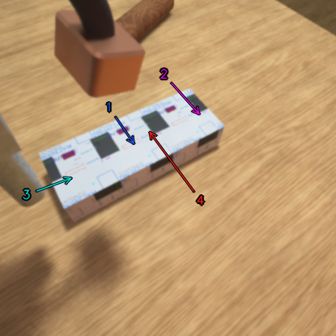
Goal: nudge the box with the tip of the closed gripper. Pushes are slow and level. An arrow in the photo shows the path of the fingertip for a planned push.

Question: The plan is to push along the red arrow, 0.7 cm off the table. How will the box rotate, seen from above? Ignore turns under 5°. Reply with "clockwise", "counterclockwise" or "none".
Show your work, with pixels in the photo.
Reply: The push goes from (193, 191) to (149, 132).
In the photo, it goes mostly up.
The center of mass is at (137, 148). Projected to the push's height, it's at (138, 153).
The push's line passes right of the center of mass.
Pushing up, right of the center of mass, turns it counterclockwise.
Answer: counterclockwise
